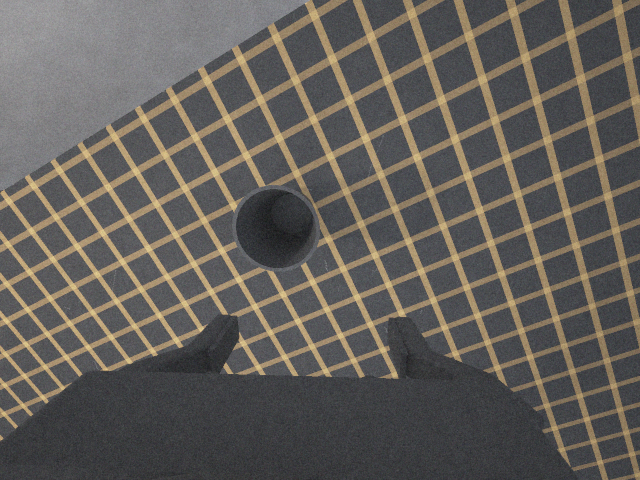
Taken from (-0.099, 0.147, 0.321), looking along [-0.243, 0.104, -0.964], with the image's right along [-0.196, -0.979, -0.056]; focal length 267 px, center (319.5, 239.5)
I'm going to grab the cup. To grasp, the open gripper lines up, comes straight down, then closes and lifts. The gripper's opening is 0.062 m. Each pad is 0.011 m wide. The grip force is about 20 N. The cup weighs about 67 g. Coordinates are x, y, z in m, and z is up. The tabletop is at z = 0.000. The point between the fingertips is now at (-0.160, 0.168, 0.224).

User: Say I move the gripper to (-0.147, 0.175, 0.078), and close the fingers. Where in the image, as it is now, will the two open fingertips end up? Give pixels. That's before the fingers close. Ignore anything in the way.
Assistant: (282, 226) and (348, 226)

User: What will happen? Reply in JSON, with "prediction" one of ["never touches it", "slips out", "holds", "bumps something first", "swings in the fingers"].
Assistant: {"prediction": "holds"}
